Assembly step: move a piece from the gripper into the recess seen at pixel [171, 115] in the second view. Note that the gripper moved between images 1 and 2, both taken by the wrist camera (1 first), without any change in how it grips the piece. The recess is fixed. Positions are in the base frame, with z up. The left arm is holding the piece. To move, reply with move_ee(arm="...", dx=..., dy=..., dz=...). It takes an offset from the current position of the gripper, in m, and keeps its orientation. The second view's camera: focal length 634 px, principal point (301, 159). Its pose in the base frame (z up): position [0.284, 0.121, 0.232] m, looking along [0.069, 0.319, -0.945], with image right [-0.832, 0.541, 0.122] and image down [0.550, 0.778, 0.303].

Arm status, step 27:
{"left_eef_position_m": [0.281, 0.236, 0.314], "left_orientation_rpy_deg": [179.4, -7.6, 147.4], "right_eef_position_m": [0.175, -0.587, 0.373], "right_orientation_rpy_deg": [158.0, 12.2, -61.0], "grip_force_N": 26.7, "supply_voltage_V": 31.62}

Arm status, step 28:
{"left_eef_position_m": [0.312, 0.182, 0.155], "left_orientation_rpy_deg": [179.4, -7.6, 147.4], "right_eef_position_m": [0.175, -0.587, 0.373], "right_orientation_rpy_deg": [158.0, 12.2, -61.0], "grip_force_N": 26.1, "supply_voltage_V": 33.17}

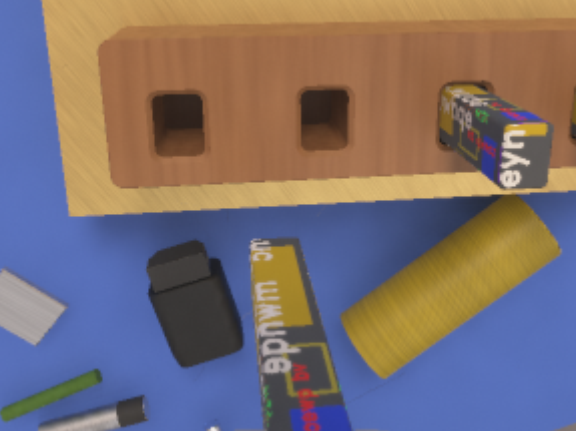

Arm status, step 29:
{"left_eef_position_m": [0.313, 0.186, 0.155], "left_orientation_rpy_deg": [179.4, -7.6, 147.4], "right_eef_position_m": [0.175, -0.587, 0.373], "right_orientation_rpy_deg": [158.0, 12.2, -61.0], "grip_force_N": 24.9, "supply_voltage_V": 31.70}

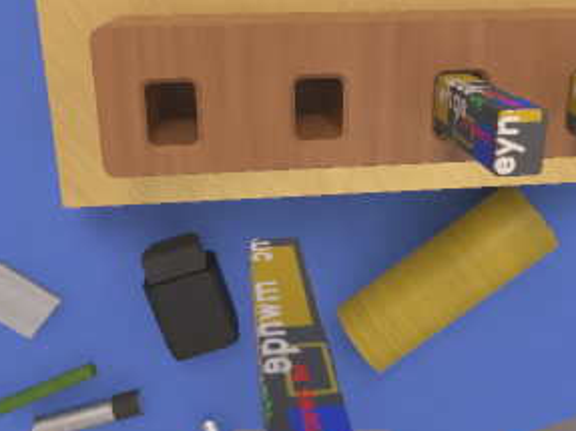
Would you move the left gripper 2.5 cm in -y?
move_ee(arm="left", dx=0.000, dy=-0.025, dz=0.000)

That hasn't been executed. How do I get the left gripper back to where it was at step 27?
move_ee(arm="left", dx=-0.032, dy=0.050, dz=0.159)
